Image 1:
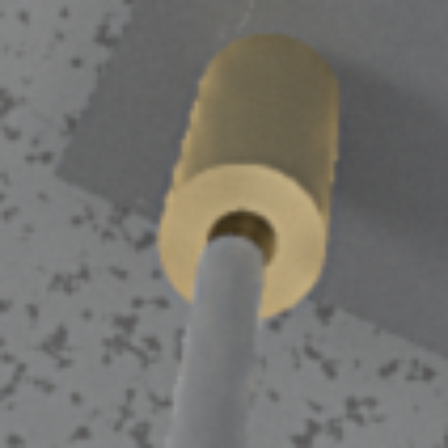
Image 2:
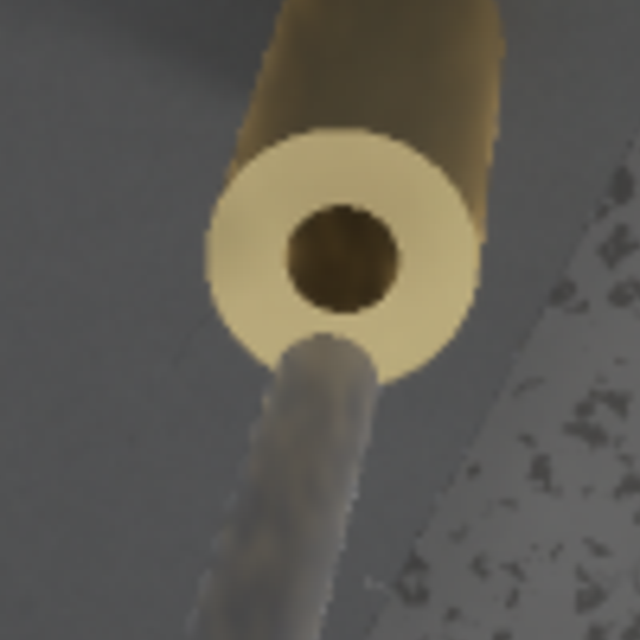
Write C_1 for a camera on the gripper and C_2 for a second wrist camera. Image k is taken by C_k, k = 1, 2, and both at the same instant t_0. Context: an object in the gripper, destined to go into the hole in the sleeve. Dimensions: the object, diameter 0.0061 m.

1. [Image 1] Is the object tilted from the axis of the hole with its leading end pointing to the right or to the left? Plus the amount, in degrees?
1° left
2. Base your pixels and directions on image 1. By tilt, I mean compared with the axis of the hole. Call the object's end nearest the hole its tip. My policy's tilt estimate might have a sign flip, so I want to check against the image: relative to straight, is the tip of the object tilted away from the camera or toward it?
The tip is tilted toward the camera.
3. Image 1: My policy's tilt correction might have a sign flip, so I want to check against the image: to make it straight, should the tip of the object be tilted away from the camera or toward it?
The tip should be tilted away from the camera.
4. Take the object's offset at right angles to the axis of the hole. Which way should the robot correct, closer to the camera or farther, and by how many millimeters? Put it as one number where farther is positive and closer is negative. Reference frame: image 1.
+2.7 mm
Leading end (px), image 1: (231, 266)
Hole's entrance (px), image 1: (242, 242)
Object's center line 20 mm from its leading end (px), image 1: (218, 361)
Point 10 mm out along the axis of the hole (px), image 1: (234, 281)
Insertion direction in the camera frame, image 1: [-0.02, -0.29, 0.96]
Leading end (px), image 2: (325, 385)
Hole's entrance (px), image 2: (342, 259)
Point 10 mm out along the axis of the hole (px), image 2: (329, 317)
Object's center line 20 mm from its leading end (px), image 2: (287, 514)
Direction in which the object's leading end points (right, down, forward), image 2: [0.03, -0.21, 0.98]
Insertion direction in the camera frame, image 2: [0.02, -0.24, 0.97]
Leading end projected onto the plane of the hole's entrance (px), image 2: (342, 304)
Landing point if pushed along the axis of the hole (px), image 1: (241, 215)
